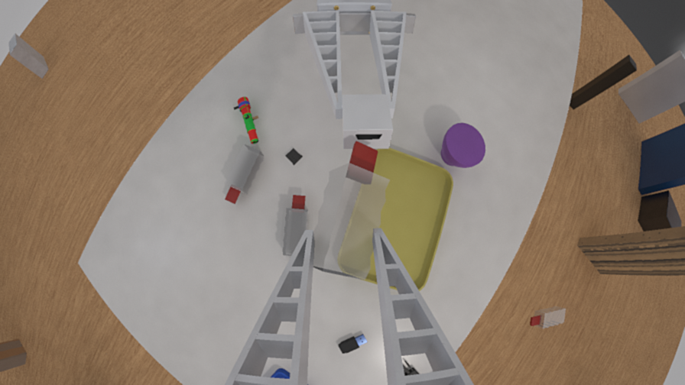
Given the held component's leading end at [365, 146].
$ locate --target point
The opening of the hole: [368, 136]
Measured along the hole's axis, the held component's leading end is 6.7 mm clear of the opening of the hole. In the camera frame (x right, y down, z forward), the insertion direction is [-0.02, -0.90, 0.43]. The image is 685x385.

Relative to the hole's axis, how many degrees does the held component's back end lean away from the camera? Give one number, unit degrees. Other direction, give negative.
10.2
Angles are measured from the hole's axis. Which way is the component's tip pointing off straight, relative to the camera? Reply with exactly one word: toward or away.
toward
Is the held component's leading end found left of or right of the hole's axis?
Left
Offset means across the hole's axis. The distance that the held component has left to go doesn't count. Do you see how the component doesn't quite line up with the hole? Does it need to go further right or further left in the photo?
It needs to go further right.
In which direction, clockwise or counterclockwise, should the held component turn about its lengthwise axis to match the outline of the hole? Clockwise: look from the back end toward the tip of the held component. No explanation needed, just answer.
Counterclockwise
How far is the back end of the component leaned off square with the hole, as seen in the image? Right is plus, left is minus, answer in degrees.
-16.5°
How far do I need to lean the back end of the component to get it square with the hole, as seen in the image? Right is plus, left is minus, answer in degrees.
16.5°
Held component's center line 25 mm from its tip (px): [355, 186]
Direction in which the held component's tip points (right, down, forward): [0.24, -0.95, 0.22]
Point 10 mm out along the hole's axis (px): [369, 150]
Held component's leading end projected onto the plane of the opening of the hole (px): [364, 137]
